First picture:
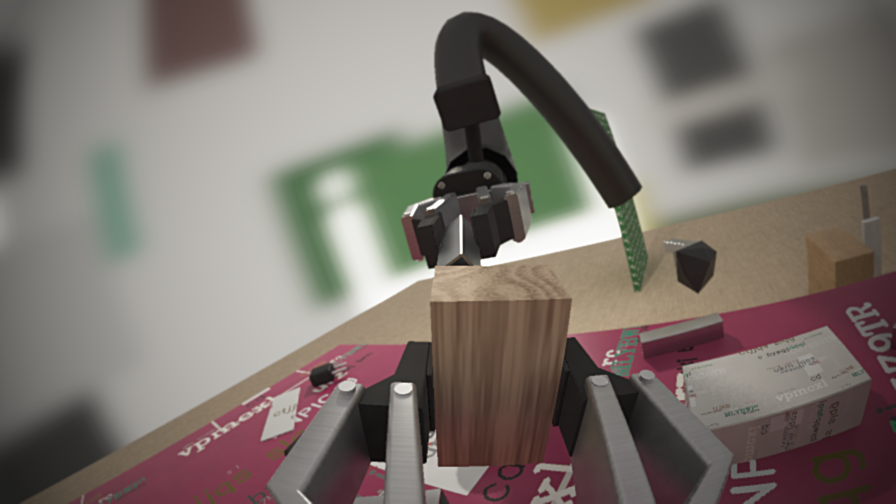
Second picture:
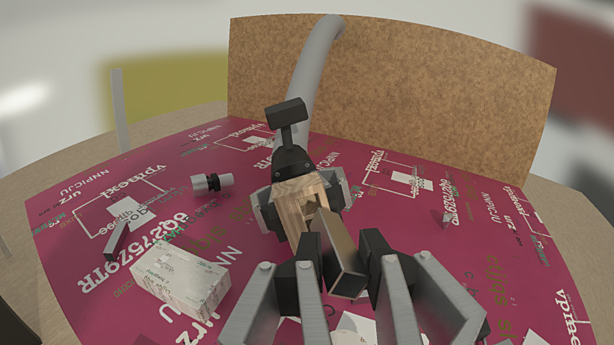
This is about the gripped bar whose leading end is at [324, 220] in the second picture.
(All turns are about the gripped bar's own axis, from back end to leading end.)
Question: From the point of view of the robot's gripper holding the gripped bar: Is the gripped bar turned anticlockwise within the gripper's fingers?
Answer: no

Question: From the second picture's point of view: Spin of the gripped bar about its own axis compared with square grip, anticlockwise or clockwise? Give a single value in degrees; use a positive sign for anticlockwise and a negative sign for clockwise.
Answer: -26

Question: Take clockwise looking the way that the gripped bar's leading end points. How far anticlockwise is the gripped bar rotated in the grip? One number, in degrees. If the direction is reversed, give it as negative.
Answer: -26

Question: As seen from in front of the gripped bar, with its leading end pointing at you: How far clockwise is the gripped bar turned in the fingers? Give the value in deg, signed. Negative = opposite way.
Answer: -26
